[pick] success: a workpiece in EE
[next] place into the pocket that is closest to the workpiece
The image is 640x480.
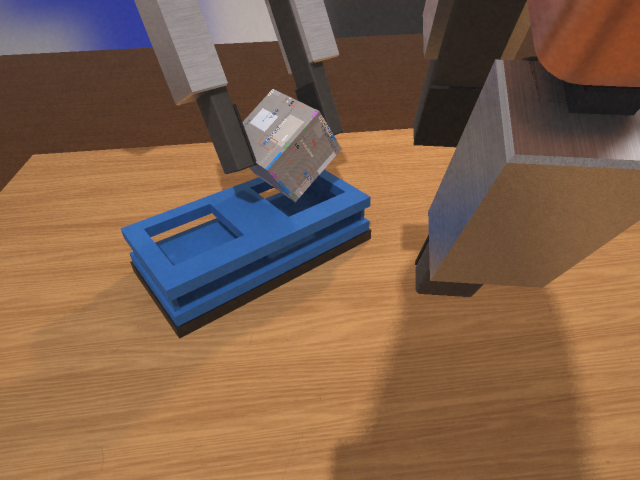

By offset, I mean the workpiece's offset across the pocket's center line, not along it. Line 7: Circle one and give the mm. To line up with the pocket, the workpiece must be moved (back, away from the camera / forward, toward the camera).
Forward, toward the camera, 6 mm

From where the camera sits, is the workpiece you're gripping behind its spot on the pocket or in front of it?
Behind

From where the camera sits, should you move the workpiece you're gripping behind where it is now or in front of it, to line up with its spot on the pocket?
In front

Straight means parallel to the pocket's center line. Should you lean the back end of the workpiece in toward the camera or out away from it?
away

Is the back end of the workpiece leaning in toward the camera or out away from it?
toward

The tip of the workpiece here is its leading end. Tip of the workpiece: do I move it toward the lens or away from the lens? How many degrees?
Toward the lens, 22°

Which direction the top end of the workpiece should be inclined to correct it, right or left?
It should be inclined to the right.
